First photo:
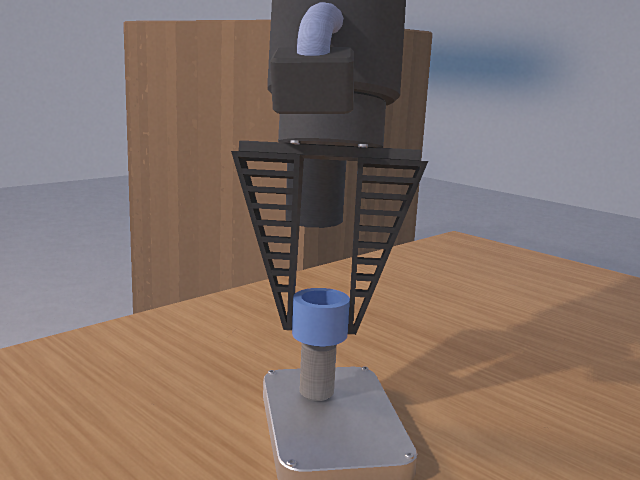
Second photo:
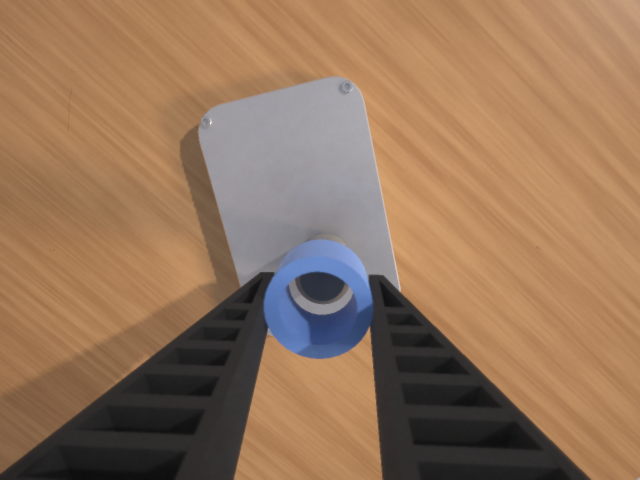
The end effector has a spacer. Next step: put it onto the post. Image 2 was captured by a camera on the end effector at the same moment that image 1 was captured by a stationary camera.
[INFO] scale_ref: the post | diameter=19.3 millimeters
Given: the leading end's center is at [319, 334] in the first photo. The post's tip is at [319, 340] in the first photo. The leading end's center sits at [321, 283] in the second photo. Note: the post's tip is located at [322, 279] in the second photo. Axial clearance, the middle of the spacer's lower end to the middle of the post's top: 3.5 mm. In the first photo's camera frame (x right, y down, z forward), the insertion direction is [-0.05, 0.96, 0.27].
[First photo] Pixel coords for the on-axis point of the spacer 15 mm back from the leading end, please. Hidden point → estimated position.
[321, 308]

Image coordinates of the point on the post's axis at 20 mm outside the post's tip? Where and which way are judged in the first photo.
[321, 306]

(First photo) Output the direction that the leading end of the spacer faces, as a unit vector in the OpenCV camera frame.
[-0.04, 0.96, 0.27]

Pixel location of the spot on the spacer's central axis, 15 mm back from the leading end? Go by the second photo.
[319, 300]

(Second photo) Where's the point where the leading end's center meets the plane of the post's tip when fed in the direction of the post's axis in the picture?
[322, 280]

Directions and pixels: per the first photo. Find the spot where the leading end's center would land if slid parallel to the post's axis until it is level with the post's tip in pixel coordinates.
[319, 340]
